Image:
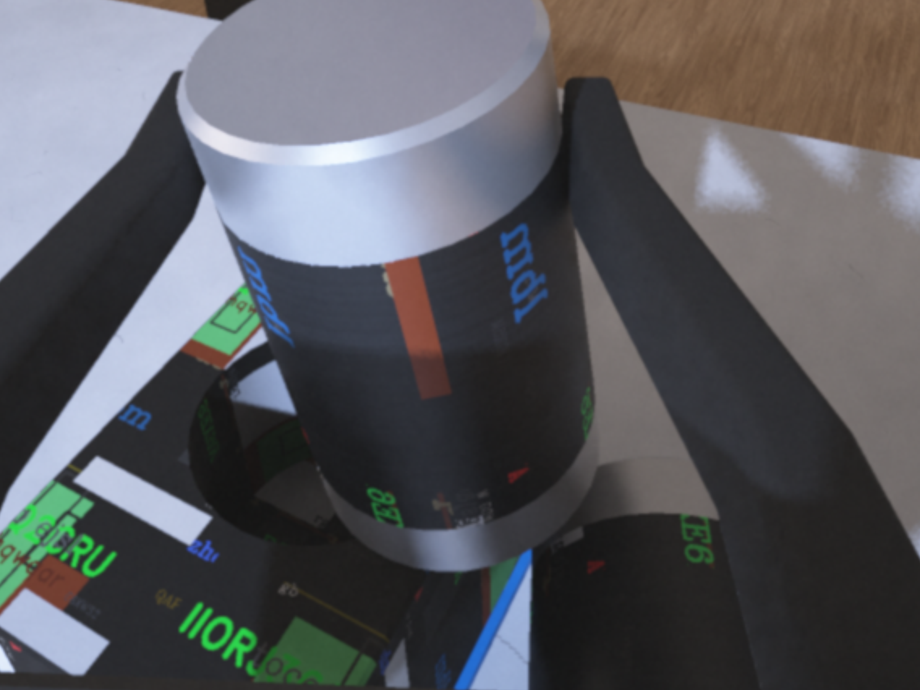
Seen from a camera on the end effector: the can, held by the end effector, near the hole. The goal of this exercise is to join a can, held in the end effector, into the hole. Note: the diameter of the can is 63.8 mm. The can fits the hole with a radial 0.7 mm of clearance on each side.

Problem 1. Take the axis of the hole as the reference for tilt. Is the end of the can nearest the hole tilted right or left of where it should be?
right
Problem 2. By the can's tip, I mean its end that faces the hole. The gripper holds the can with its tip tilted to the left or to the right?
The tip is tilted to the right.
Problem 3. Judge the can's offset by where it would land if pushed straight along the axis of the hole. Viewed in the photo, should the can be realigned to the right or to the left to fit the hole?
Left
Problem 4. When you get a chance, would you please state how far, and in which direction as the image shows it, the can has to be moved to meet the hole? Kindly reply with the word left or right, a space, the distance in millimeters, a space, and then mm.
left 31.8 mm
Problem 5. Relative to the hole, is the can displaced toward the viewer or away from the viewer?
Toward the viewer
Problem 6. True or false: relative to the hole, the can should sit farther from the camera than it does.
True
